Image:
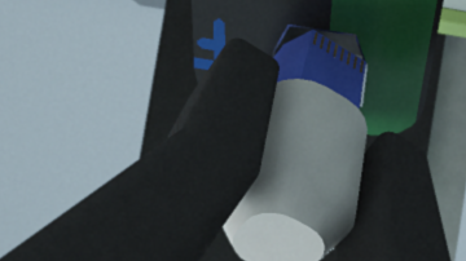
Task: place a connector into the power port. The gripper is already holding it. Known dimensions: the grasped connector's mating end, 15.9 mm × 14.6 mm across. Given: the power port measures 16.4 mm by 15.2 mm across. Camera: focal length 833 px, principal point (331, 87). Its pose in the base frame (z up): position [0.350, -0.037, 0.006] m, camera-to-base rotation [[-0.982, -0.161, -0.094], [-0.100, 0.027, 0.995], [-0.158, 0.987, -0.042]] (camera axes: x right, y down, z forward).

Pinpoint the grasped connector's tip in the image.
(317, 71)
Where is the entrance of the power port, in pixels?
(319, 65)
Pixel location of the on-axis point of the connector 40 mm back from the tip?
(278, 242)
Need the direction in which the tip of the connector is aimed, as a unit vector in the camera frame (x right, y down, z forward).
[0.12, -0.62, 0.78]
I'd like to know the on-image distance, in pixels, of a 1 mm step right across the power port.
5.6
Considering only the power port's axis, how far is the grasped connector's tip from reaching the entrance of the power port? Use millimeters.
1.8 mm
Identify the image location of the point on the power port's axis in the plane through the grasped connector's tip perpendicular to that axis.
(317, 71)
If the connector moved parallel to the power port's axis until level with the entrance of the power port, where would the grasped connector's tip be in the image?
(319, 65)
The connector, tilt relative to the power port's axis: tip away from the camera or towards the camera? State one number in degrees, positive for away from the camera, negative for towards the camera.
0
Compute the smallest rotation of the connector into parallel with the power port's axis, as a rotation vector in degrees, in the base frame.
[0, 1, 2]
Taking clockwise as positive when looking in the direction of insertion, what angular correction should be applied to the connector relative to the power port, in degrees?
-29°
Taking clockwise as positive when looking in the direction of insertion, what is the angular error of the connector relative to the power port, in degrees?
29°
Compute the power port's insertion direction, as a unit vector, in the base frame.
[-0.13, 0.74, -0.66]
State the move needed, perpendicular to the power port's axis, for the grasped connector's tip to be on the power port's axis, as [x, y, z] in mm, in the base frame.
[0.0, -0.1, -0.1]
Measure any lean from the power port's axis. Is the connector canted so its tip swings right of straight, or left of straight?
Left
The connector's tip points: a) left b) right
a
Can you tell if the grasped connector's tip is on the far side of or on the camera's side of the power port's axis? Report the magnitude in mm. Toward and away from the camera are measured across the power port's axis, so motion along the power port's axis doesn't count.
far side, 0.1 mm
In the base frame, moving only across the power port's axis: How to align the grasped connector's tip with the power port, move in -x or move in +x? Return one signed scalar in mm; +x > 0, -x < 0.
0.0
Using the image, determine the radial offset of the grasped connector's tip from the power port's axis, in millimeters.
0.1 mm
